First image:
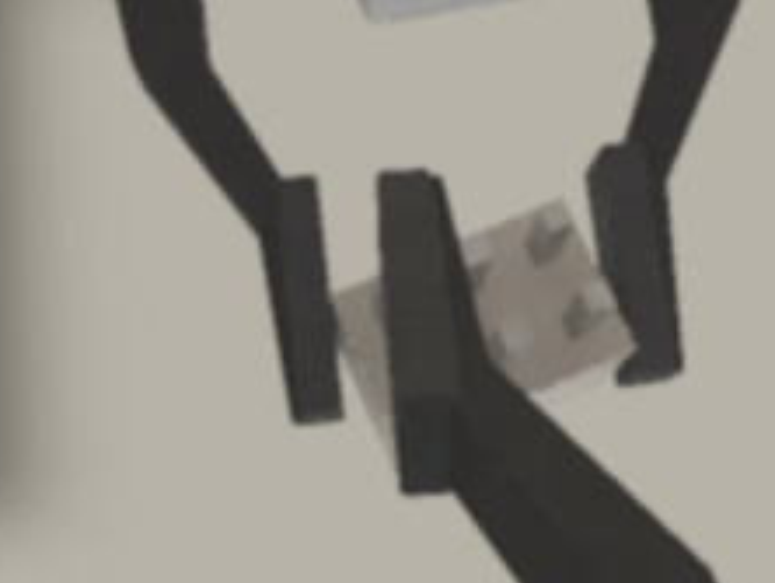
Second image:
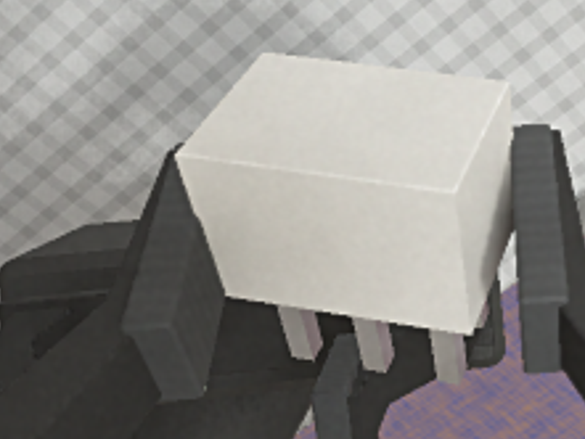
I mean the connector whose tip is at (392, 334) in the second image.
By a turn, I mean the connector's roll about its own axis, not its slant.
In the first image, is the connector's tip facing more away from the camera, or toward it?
toward
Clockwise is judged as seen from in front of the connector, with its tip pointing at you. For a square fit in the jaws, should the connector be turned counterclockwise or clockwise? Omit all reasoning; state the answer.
clockwise
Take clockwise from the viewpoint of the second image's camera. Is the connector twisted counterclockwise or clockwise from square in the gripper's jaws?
clockwise
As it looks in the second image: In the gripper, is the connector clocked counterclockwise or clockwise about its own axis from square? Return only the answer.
clockwise
